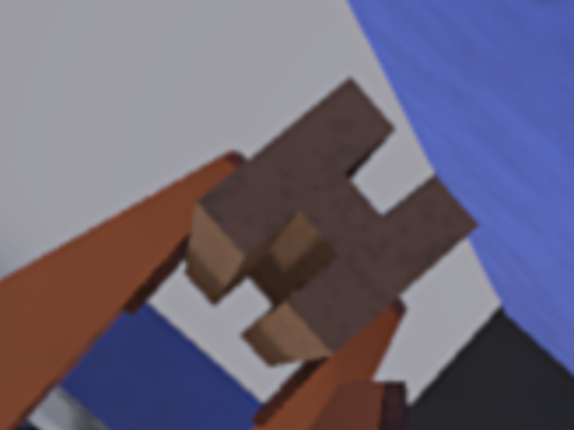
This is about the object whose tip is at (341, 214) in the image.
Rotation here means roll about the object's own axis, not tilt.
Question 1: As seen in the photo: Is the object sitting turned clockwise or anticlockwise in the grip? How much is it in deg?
Clockwise, 6°
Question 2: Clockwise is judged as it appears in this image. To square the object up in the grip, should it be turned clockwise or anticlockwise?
Anticlockwise
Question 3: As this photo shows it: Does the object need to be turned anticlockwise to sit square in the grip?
Yes
